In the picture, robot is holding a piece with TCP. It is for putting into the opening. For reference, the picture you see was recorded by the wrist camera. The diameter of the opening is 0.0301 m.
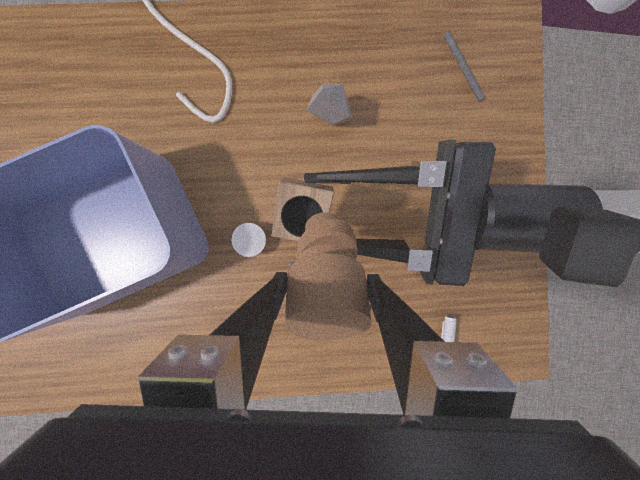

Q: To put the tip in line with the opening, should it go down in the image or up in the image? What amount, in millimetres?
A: Up, 3.8 mm

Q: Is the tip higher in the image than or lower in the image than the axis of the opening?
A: Lower

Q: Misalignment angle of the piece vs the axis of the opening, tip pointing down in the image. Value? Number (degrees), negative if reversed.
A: -33

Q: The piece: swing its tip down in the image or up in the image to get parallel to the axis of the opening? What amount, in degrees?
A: Down, 33 deg
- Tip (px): (325,225)
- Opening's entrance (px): (302,217)
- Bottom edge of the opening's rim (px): (302,236)
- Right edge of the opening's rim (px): (322,217)
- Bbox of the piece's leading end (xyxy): [306, 212, 344, 237]
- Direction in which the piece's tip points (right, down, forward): [-0.01, -0.79, 0.61]
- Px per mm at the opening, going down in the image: 1.3
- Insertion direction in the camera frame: [0.01, -0.34, 0.94]
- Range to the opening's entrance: 20.0 cm
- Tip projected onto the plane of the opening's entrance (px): (325,222)
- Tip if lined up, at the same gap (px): (301,220)
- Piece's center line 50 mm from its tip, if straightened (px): (325,250)
